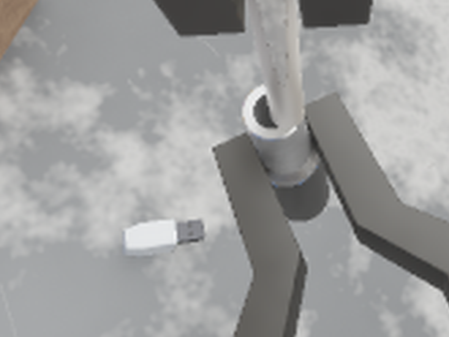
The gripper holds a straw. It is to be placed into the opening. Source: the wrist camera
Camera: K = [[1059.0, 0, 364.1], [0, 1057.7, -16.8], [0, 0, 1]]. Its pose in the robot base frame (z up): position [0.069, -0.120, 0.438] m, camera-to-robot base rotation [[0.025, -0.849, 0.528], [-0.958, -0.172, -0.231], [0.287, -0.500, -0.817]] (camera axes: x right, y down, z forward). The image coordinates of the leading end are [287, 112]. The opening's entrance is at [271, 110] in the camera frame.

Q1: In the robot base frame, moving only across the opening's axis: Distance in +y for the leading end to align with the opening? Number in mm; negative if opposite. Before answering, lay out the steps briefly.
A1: Move right ≈ -2.9 mm, along [0.35, -0.88, 0.33]
Move away from the camera ≈ 1.5 mm, along [0.92, 0.38, 0.04]
y: -2.9 × -0.88 + 1.5 × 0.38 = 3.1 mm
So: 3.1
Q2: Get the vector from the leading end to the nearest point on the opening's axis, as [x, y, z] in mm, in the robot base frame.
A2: [0.4, 3.1, -0.9]
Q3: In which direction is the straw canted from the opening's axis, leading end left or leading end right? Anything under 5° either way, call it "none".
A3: none
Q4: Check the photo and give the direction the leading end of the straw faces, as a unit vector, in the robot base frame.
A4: [0.21, -0.24, -0.95]
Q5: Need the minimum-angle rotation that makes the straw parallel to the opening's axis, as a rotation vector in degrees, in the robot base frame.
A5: [-3, 2, -1]
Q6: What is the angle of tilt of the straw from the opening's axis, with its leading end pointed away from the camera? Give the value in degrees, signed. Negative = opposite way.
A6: 3
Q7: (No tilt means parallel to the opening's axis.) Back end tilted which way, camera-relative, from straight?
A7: Toward the camera.
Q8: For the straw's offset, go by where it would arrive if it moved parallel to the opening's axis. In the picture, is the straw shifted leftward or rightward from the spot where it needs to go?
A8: It's shifted rightward.
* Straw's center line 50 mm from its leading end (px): [277, 41]
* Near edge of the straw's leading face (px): [292, 128]
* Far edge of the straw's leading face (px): [282, 96]
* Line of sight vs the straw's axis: 13°
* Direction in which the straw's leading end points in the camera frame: [-0.04, 0.34, 0.94]
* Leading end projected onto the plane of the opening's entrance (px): [287, 112]
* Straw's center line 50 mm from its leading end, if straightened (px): [261, 28]
